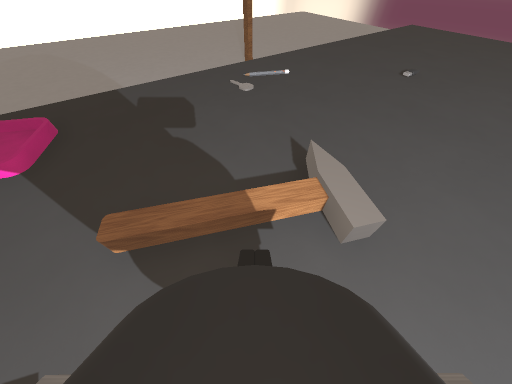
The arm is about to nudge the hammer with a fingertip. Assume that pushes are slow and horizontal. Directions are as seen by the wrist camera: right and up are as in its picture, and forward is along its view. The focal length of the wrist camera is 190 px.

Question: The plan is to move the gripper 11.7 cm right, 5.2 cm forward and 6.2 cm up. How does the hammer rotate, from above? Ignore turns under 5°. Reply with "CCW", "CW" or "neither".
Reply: CCW
